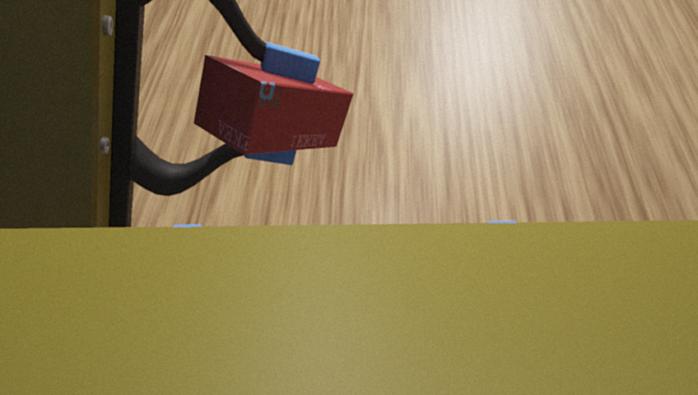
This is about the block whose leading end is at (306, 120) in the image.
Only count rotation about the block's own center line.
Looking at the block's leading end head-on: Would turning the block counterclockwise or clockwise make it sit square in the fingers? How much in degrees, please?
counterclockwise, 3°
